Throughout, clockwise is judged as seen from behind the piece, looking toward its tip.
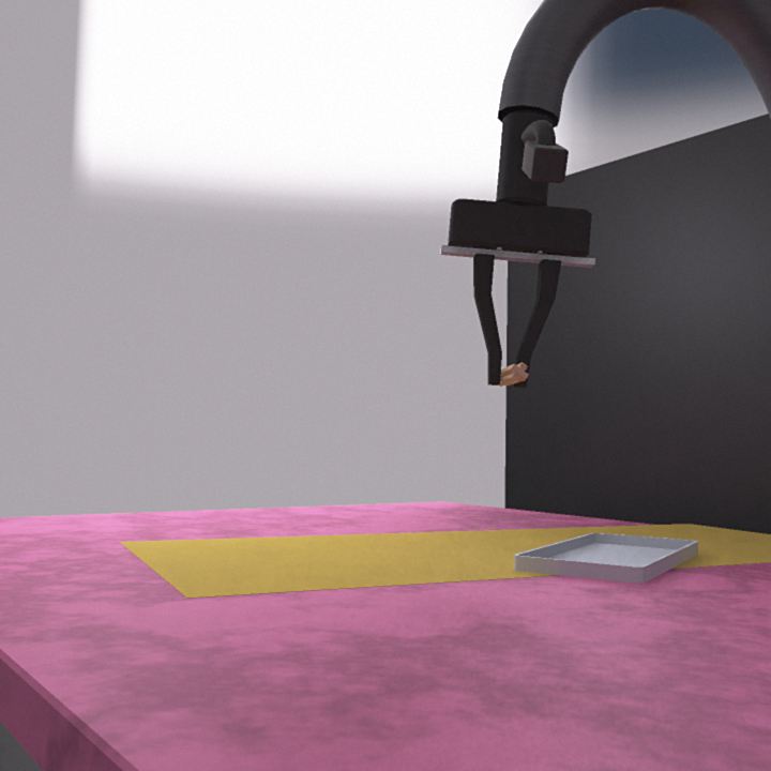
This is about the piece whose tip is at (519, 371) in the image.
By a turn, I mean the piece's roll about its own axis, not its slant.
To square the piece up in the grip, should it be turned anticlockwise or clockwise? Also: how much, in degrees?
31 degrees clockwise

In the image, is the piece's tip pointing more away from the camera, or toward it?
toward
